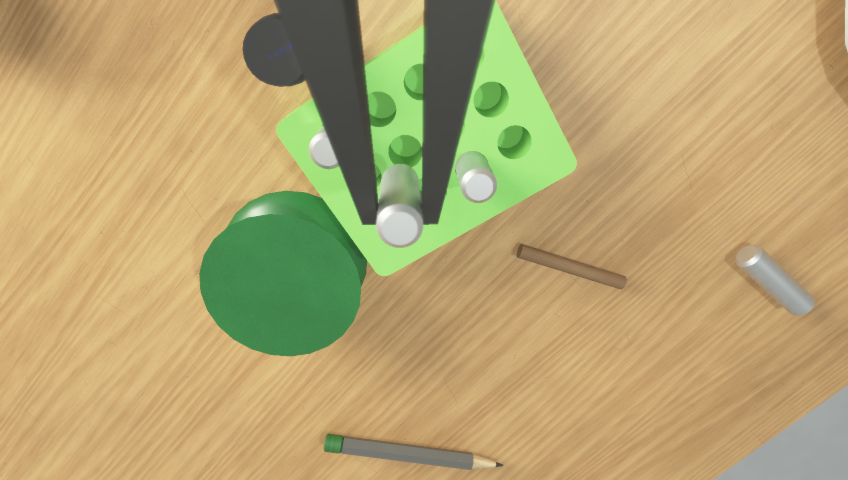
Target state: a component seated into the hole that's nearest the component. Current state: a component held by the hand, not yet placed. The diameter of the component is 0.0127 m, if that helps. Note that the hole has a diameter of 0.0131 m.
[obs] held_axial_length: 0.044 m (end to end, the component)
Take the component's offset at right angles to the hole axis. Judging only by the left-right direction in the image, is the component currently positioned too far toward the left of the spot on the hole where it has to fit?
Yes

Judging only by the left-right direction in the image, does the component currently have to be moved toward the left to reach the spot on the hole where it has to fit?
No

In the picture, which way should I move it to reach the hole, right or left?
right

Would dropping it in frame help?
No

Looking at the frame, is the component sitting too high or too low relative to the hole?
Too low
